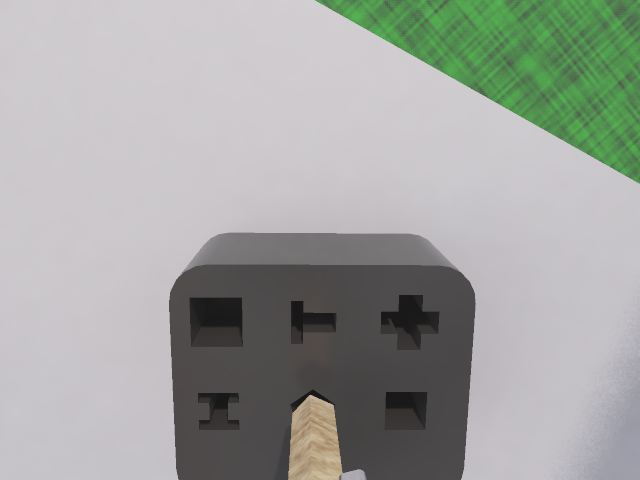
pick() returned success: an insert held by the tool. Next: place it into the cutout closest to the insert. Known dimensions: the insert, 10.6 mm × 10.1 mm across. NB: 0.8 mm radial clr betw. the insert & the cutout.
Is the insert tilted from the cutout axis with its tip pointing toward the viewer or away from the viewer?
away
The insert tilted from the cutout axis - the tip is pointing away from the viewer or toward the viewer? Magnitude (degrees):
away, 8°
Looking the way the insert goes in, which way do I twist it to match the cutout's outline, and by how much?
Clockwise, 11°
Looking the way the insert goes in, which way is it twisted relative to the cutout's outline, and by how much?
Counterclockwise, 11°
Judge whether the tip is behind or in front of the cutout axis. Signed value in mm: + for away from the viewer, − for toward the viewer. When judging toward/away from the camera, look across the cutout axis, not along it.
-5.0
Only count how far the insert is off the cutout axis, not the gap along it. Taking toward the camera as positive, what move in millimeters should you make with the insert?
-5.0 mm
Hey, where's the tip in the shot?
(314, 415)
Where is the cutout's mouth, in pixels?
(312, 411)
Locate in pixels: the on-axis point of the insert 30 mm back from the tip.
(316, 472)
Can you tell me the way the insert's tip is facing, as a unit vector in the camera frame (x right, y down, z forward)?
[-0.02, -0.08, 1.00]
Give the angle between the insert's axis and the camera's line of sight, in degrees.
21°
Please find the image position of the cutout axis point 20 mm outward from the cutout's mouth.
(313, 452)
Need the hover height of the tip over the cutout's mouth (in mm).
11.3 mm
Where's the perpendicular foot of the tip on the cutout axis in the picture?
(313, 433)
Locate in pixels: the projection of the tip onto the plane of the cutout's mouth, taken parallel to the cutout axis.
(313, 394)
